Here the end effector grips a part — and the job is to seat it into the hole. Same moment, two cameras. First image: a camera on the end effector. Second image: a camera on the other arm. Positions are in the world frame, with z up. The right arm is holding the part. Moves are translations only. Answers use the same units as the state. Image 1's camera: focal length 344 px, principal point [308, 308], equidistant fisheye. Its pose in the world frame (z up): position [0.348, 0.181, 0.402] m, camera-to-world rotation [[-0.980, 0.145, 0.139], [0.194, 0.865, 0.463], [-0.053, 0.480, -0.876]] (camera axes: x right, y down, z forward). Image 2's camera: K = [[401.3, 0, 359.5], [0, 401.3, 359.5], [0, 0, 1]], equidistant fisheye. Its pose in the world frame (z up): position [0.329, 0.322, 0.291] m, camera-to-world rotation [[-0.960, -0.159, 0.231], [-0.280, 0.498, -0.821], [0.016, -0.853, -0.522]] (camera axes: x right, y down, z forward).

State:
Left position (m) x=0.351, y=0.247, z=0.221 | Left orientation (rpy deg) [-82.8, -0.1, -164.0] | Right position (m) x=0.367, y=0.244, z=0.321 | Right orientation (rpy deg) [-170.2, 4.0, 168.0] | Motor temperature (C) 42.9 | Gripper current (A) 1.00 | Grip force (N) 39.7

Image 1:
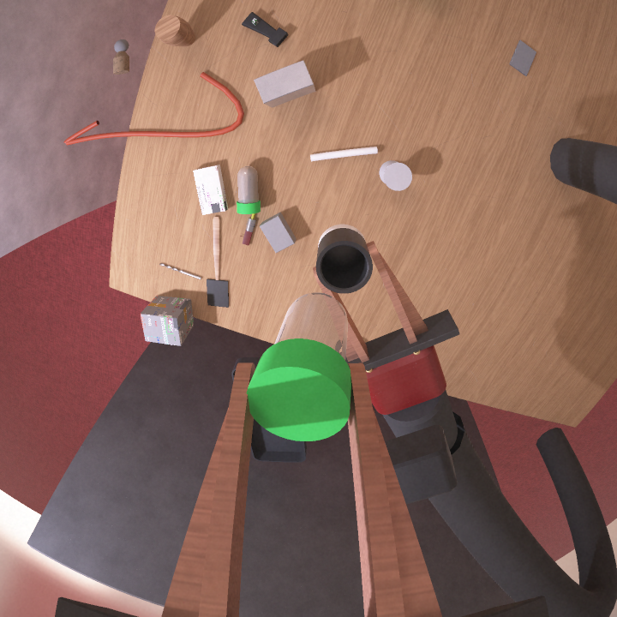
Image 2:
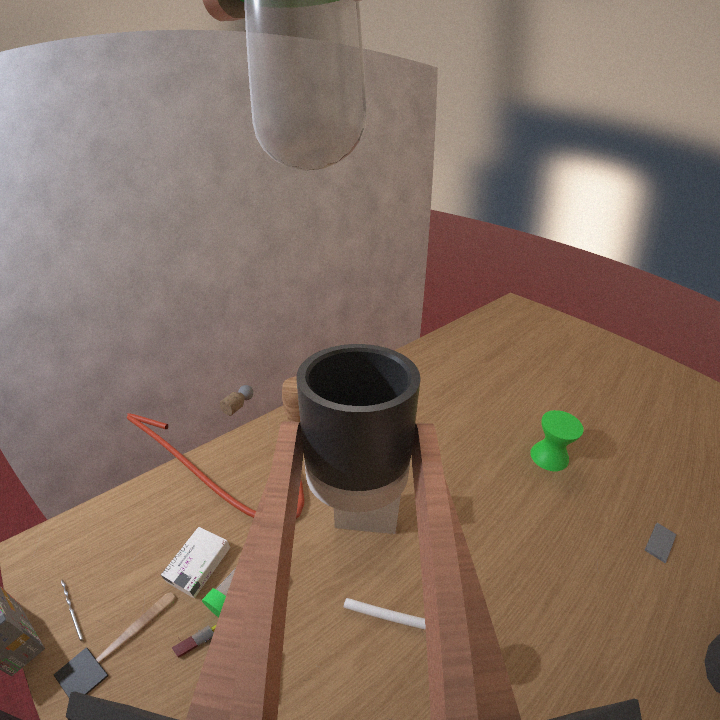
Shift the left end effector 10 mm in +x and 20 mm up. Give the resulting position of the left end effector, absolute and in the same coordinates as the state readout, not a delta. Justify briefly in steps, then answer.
Now at x=0.351, y=0.247, z=0.221
Move by x=0.010, y=0.000, z=0.020
x: 0.351 + 0.010 = 0.361
y: 0.247 + 0.000 = 0.247
z: 0.221 + 0.020 = 0.241
So: x=0.361, y=0.247, z=0.241
